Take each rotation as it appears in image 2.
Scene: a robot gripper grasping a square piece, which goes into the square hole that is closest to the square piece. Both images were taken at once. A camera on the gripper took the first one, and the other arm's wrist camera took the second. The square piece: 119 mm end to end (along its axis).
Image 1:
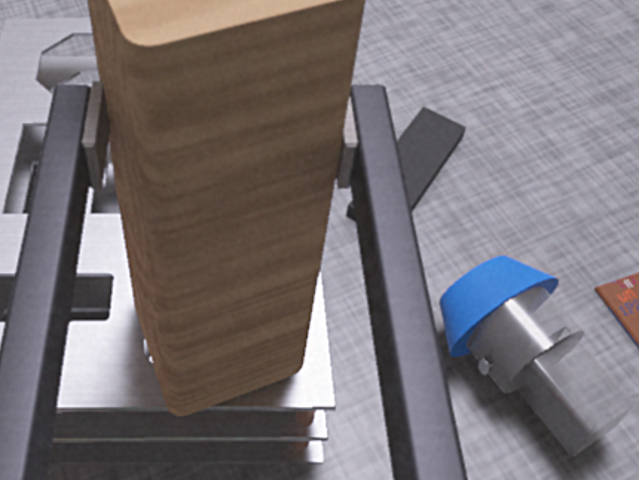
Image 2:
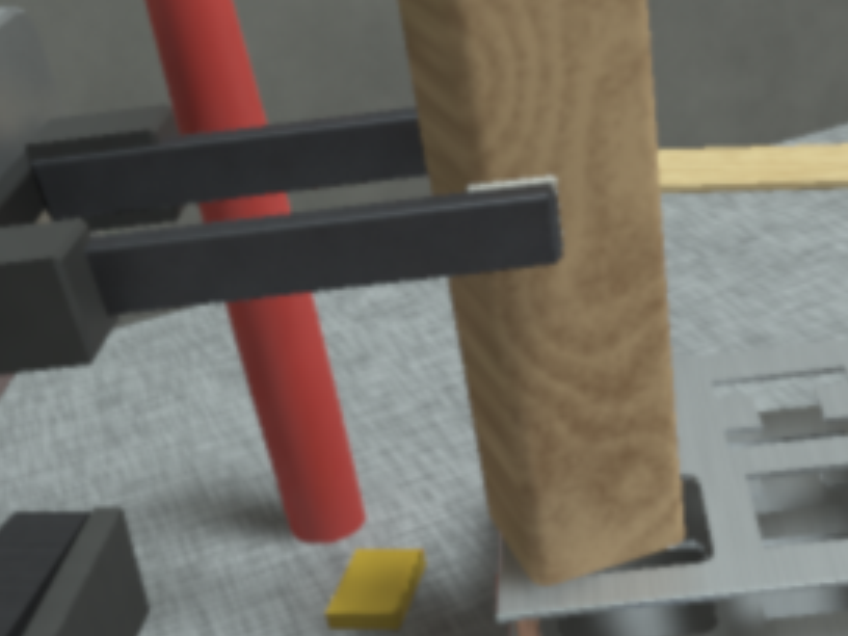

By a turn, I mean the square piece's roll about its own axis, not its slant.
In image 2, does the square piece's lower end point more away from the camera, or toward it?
Away

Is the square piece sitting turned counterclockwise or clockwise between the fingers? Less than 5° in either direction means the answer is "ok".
Counterclockwise

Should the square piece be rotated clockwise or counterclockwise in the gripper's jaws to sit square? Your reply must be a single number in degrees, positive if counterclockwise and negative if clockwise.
-20
